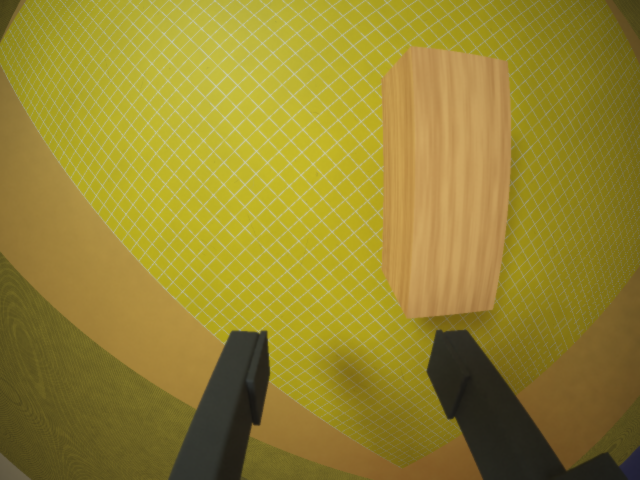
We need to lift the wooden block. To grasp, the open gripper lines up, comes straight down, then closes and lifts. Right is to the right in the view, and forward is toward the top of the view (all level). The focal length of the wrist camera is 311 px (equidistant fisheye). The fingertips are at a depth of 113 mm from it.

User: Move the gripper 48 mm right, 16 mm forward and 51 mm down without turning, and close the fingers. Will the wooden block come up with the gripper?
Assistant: Yes

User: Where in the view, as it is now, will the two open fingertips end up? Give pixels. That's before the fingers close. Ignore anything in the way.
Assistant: (375, 267) and (483, 267)

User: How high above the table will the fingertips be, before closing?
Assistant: 31 mm

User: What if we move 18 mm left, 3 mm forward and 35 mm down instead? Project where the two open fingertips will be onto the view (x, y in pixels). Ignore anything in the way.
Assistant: (243, 304) and (375, 307)

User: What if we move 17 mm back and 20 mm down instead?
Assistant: (277, 356) and (412, 356)

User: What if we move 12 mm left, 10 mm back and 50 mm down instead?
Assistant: (261, 312) and (378, 314)

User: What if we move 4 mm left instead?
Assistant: (258, 352) and (421, 352)
